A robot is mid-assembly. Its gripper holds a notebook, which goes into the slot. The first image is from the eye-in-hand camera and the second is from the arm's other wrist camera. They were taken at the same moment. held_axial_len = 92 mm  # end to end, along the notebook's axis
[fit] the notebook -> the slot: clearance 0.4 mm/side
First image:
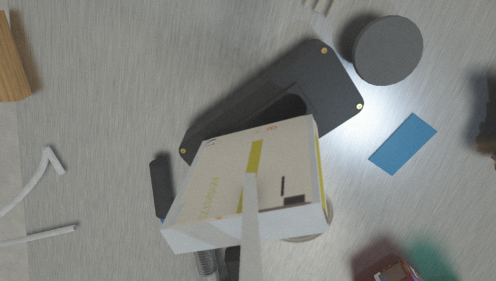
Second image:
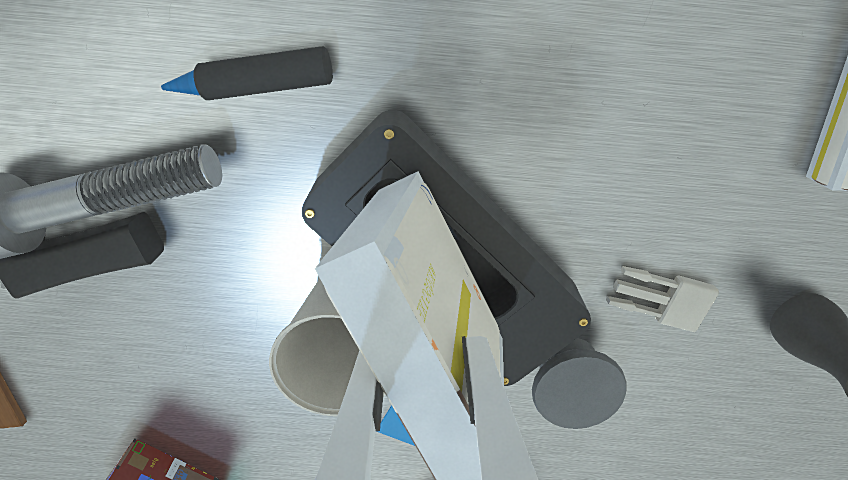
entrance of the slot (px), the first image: (255, 133)
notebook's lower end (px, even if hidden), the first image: (259, 138)
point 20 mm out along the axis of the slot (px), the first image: (255, 144)
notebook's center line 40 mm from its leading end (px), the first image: (253, 170)
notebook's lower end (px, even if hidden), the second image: (443, 267)
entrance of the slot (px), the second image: (443, 253)
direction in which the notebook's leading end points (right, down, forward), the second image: [0.12, -0.32, 0.94]
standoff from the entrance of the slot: 0.78 cm
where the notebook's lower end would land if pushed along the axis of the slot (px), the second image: (442, 259)
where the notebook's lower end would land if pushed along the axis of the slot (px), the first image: (259, 134)

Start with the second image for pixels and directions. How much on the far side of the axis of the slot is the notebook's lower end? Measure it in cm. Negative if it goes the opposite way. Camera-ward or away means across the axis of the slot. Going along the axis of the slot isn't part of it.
+0.31

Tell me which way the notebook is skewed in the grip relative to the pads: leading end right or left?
right

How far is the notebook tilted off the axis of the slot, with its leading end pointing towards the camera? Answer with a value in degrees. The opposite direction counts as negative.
-7

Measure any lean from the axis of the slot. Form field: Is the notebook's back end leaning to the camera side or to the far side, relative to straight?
The back end leans 7° to the camera side.

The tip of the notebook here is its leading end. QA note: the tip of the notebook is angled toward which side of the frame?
Right

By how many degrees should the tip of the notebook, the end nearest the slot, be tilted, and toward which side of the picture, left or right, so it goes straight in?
6° to the left

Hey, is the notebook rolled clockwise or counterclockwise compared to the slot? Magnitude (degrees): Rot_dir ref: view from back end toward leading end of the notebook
clockwise, 18°

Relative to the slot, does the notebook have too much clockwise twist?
Yes.

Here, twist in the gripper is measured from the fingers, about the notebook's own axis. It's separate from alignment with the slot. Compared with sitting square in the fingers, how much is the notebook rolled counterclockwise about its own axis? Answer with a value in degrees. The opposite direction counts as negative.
+21

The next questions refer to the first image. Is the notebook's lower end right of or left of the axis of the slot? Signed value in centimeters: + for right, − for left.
+0.29

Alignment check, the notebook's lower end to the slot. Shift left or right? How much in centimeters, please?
left, 0.29 cm
